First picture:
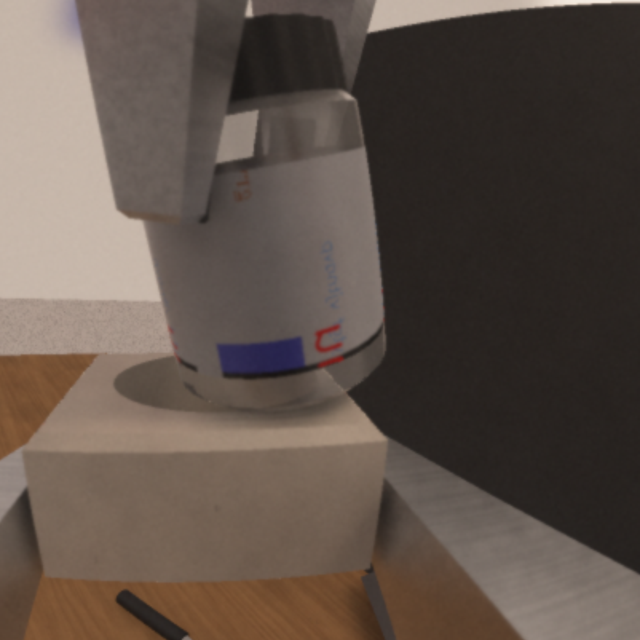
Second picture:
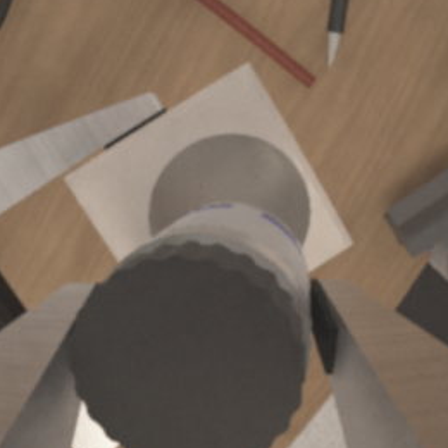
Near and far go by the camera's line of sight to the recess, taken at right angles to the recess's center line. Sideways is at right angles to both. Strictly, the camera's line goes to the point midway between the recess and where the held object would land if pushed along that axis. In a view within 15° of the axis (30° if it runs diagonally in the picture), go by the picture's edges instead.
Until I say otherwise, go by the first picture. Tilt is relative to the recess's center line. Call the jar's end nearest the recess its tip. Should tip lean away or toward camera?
toward
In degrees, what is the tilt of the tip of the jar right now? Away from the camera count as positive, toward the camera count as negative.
+11°
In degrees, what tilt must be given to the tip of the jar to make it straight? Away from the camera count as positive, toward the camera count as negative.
-11°
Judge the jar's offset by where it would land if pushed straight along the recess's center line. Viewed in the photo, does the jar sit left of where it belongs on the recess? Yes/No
No
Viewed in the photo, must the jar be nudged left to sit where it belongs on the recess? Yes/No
Yes
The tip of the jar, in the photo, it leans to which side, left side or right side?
right
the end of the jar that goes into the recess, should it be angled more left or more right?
left
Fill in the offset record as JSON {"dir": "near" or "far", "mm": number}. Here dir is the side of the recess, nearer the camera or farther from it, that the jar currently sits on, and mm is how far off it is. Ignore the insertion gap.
{"dir": "near", "mm": 7.4}
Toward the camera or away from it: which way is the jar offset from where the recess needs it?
Toward
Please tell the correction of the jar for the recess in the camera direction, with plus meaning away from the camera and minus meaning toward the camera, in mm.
+7.4 mm
